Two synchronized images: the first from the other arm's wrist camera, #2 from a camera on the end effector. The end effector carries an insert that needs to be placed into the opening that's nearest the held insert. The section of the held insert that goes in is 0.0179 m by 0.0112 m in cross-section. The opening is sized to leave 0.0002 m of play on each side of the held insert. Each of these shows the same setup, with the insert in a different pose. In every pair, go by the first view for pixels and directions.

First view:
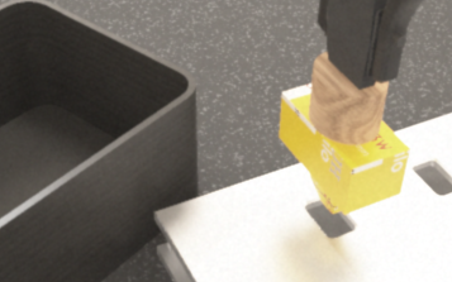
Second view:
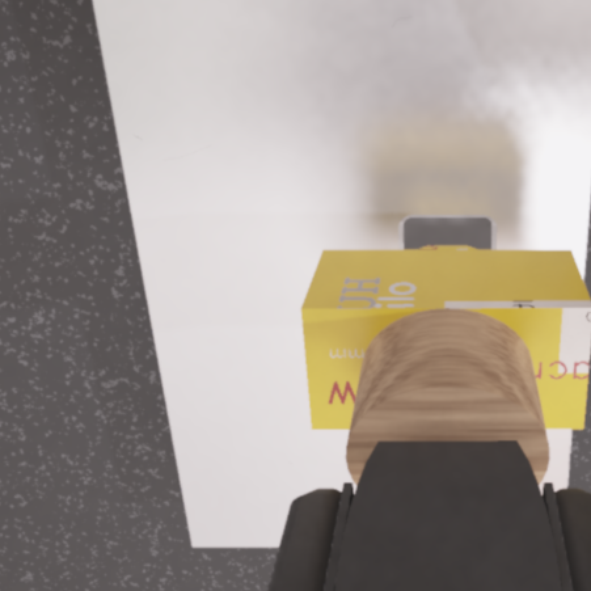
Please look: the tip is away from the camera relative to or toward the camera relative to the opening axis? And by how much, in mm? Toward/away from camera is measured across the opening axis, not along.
0 mm

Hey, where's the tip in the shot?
(332,203)

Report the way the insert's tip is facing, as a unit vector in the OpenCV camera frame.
[-0.06, 0.73, 0.68]

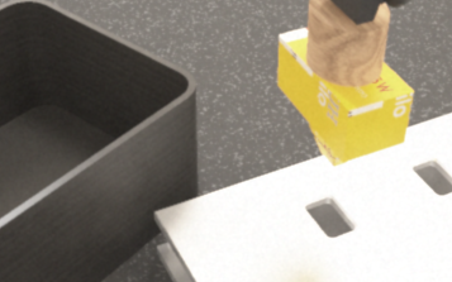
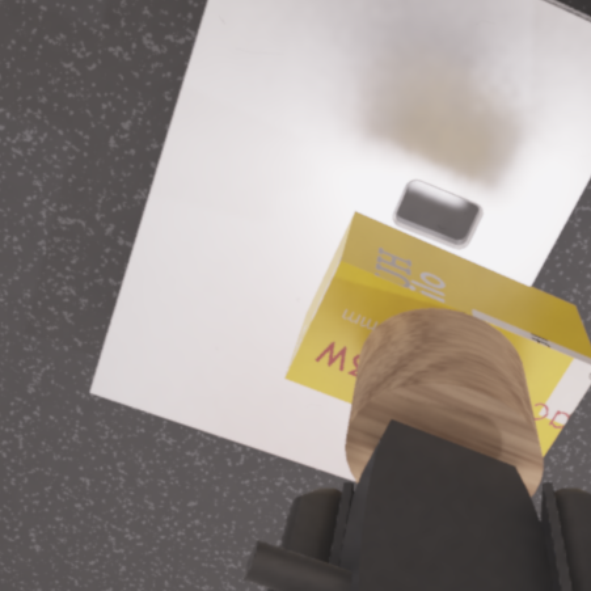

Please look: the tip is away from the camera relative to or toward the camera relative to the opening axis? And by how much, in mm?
Toward, 1 mm

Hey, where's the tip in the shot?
(334,156)

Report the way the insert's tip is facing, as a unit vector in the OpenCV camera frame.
[-0.03, 0.73, 0.68]
